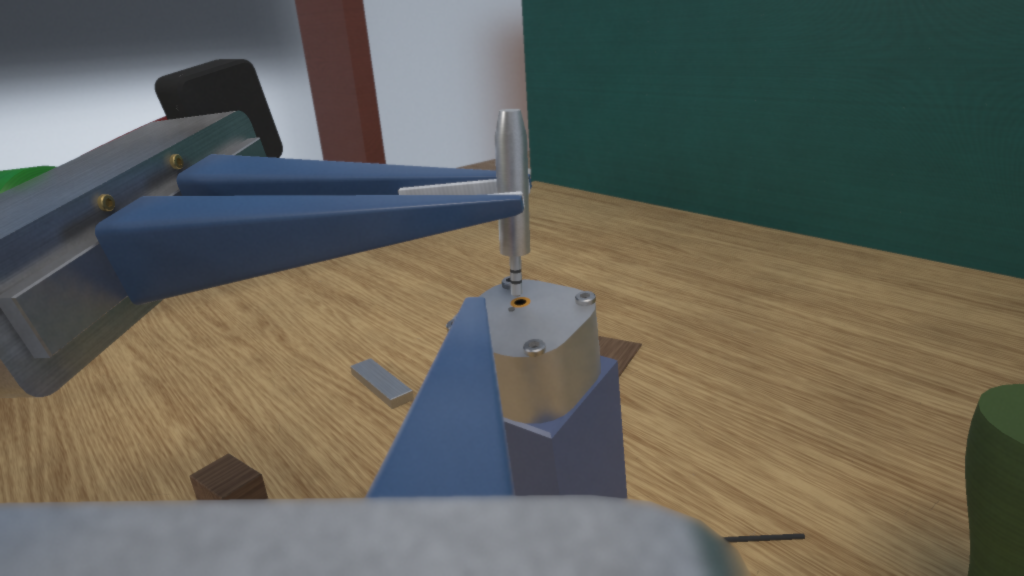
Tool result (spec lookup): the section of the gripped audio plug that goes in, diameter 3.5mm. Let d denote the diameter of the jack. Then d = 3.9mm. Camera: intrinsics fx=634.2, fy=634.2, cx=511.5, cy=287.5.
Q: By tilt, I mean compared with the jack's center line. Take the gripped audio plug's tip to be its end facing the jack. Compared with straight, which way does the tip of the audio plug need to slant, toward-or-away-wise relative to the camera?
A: Away from the camera
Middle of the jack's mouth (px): x=520, y=302
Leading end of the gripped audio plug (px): x=516, y=294
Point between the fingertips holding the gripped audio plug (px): x=526, y=192
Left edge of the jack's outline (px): x=514, y=303
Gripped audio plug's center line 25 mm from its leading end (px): x=513, y=215
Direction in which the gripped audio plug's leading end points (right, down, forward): [0.04, 0.93, 0.38]
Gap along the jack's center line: 3 mm
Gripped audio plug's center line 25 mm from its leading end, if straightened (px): x=504, y=219
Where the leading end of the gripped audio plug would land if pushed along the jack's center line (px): x=517, y=302
